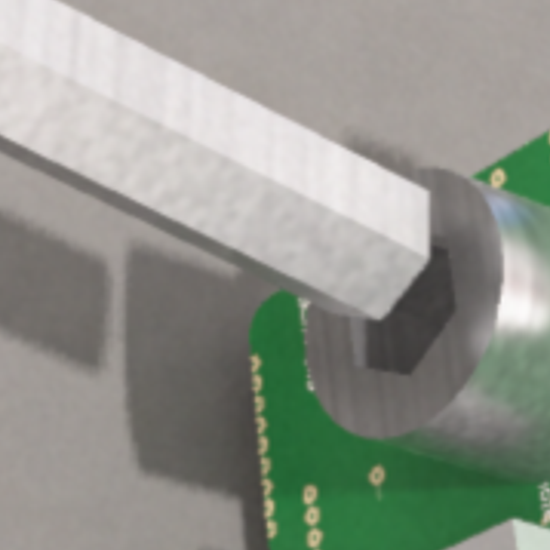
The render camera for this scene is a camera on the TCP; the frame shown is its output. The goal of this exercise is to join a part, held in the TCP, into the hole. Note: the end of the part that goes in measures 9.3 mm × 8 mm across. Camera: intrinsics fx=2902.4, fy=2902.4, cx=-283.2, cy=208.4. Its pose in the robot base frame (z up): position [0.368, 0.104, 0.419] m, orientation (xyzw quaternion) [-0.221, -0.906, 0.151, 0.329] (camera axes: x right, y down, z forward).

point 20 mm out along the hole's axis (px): [136, 212]
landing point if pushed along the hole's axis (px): [422, 268]
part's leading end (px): [387, 256]
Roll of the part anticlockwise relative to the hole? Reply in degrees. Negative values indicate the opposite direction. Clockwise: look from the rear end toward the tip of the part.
0.0
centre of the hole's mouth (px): [400, 301]
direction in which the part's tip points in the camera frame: [0.84, 0.38, 0.38]
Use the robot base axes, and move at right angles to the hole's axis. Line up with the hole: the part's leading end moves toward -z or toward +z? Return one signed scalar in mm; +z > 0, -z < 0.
-2.0
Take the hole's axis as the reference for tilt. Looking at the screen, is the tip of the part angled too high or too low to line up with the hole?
Too low
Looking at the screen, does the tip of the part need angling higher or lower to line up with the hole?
Higher
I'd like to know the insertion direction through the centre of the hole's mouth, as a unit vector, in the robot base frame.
[-0.81, 0.59, 0.00]
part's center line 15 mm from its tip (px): [186, 156]
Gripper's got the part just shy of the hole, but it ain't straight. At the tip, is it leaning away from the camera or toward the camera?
Toward
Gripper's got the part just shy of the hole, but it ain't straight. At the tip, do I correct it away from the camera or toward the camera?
Away
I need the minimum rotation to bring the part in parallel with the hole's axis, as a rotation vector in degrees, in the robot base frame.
[0, 0, 8]
